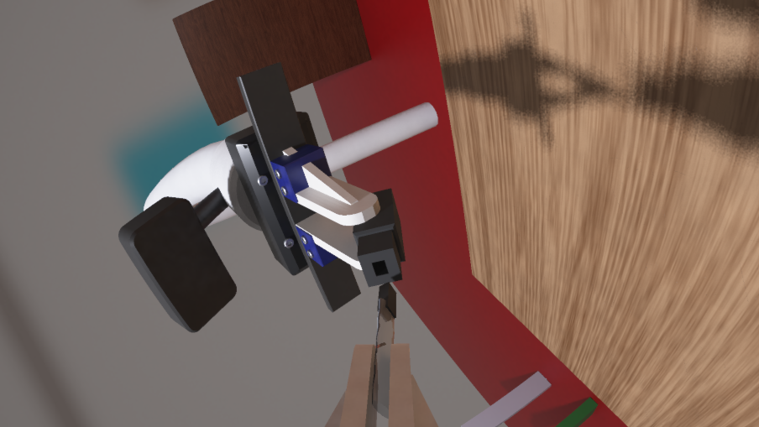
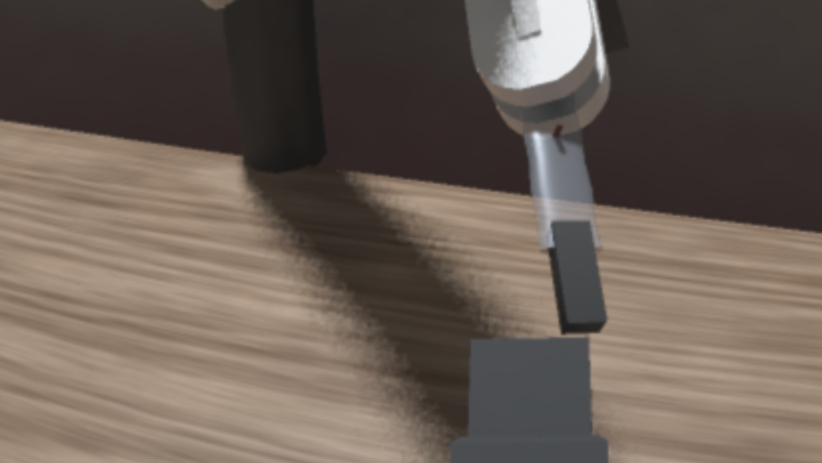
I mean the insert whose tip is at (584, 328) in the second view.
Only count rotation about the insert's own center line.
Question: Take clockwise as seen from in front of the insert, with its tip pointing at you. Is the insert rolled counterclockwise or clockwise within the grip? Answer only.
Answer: clockwise

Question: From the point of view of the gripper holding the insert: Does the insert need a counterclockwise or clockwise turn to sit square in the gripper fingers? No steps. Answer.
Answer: clockwise

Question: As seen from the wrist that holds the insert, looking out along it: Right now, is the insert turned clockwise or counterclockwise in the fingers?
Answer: counterclockwise

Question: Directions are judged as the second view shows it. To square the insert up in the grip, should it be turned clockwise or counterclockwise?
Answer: counterclockwise
